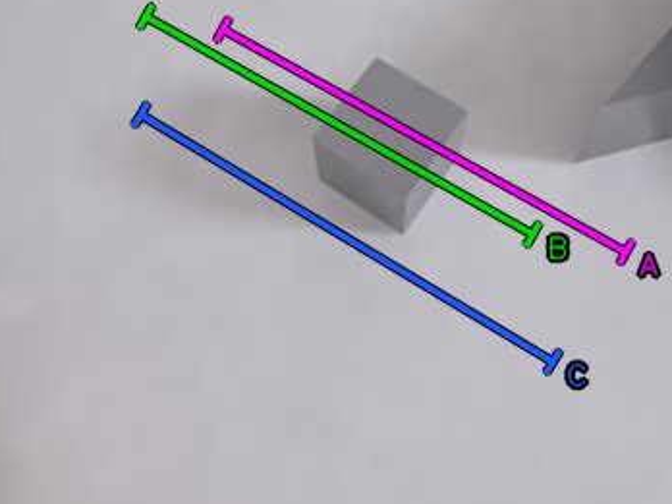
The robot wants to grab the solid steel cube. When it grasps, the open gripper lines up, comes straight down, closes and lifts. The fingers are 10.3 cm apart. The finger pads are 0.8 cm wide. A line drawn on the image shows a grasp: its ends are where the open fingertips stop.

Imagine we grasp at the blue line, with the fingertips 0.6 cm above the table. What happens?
The fingers miss it, and close on air.
